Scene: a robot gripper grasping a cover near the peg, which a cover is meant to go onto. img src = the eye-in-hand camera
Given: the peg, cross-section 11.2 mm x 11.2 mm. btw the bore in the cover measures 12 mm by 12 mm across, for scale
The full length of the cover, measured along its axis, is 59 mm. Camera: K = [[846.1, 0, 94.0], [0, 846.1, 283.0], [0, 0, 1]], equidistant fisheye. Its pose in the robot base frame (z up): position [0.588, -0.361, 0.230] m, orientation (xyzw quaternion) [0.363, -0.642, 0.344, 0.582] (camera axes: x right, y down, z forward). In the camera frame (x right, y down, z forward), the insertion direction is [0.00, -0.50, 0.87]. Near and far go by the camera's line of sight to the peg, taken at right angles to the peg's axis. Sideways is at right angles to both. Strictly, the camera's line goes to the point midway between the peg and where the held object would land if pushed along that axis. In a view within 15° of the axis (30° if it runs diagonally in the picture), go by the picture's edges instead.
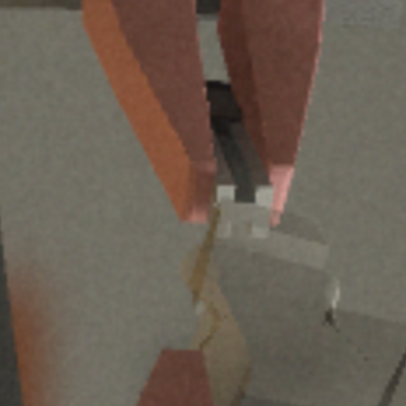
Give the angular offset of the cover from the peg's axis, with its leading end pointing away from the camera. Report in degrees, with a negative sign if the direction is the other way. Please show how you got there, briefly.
If it were straight, the cover would be seen about 30° from end-on
It's seen about 30° from end-on
Its tail end leans 30 - 30 = 0°
Answer: 0
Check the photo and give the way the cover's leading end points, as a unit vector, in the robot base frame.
[0.00, -1.00, -0.07]
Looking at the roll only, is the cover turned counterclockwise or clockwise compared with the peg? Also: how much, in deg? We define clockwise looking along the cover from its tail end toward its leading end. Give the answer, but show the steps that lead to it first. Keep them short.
Across its leading end, its midline runs from [203, 241] to [299, 265]
Matched to the peg, that would run from [200, 251] to [302, 254]
So it's rolled about 13° clockwise
Answer: 13° clockwise
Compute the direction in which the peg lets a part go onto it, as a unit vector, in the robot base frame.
[0.00, -1.00, -0.07]
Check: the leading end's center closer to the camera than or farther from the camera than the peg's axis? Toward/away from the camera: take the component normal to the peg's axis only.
Closer
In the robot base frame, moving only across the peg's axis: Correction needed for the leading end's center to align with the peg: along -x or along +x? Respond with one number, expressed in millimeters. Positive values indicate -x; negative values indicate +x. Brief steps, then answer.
Move right ≈ 0.9 mm, along [0.33, -0.06, 0.94]
Move farther from the camera ≈ 2.8 mm, along [-0.94, -0.02, 0.33]
x: 0.9 × 0.33 + 2.8 × -0.94 = -2.3 mm
Answer: 2.3
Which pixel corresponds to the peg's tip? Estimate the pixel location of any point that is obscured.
[243, 212]
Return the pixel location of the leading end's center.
[252, 253]
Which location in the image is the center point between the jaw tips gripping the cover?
[308, 402]
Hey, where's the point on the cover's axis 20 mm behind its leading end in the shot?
[273, 314]
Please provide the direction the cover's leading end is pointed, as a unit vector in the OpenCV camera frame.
[0.00, -0.50, 0.87]
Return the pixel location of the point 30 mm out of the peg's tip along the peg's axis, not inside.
[270, 288]
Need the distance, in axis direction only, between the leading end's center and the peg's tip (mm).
21.5
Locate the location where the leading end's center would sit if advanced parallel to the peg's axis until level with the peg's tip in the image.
[234, 202]
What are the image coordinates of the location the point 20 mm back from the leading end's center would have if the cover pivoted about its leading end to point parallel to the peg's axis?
[273, 314]
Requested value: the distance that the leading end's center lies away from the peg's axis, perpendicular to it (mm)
3.0
